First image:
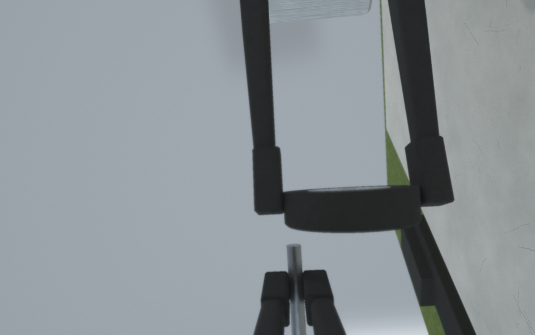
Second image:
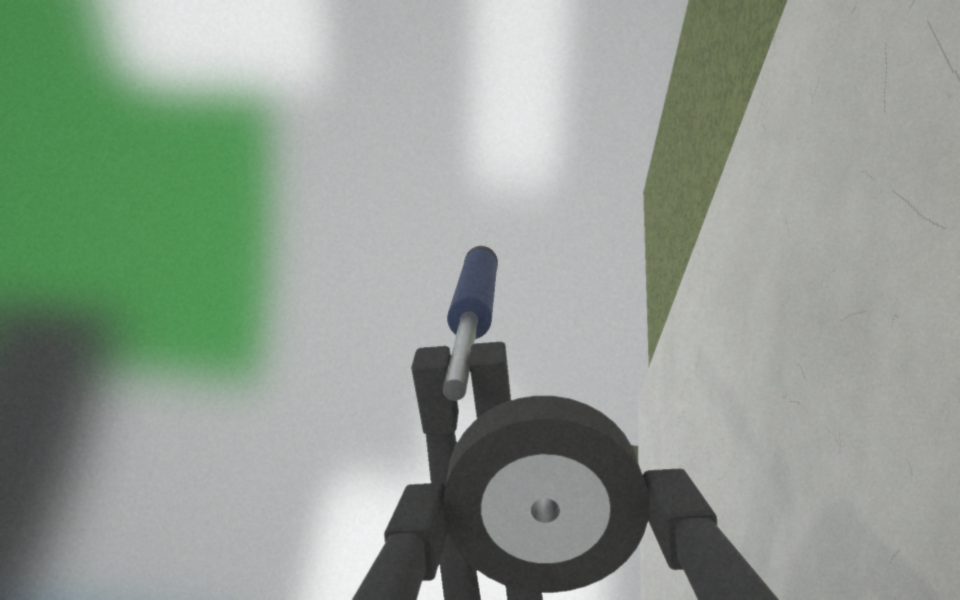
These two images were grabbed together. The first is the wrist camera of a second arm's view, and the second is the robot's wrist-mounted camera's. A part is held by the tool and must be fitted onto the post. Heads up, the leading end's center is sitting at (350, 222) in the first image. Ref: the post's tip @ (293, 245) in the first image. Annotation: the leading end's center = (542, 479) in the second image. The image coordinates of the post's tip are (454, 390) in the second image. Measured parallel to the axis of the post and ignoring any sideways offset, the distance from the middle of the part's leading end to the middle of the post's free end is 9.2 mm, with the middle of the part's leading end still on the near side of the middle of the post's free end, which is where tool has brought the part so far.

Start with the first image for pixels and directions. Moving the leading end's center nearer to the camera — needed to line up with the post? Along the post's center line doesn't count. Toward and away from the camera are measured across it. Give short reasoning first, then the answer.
The first image: leading end at (350, 222), post at (293, 245)
The second image: leading end at (542, 479), post at (454, 390)
Let g be the gap along the axis, d the offset away from the first image's camera, and s the offset to the right in the first image
s ≈ 18.5 mm
In the first image it looks 5.7 mm out along the axis: 0.98 g + 0.19 d - 0.01 s = 5.7
In the second image it looks 14.2 mm out along the axis: 0.45 g - 0.87 d - 0.2 s = 14.2
Solving: g = 9.1 mm, d = -15.9 mm
=> No
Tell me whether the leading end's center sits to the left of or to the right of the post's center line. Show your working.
Leading end at (350, 222), post at (293, 245)
Gap along the axis ≈ 9.2 mm
Pushed straight on, it lands at (352, 253)
Its miss has a component of 57.4 px to the right
Scale that way ≈ 3.1 px/mm
Offset = 57.4 / 3.1 = 18.5 mm
=> Right
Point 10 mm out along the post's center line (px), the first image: (291, 216)
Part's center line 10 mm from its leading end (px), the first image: (347, 189)
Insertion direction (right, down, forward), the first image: [0.06, 1.00, -0.04]
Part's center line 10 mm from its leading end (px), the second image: (545, 509)
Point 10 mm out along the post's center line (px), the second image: (449, 412)
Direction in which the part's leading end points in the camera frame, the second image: [0.05, -0.30, 0.95]
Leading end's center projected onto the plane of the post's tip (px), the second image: (540, 454)
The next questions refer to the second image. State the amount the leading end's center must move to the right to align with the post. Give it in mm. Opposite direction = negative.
-19.4
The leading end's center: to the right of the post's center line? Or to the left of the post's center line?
Right
